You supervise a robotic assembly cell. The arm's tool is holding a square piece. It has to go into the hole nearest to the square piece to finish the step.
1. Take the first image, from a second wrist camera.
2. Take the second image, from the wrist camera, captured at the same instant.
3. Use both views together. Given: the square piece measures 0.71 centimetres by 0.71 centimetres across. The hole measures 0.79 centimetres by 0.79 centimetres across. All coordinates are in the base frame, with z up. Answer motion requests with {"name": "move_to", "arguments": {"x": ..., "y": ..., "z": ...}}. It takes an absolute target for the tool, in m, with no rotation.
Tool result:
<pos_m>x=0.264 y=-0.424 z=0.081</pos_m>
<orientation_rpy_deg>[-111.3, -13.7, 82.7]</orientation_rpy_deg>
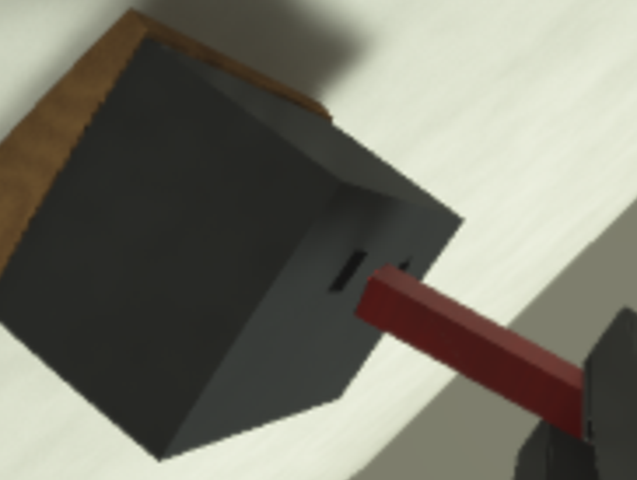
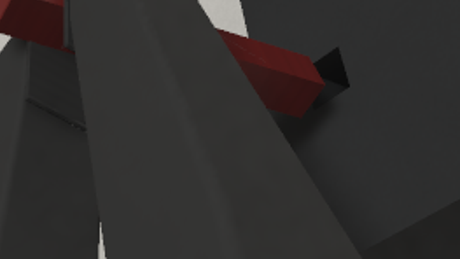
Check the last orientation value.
[-111.3, -13.7, 82.7]
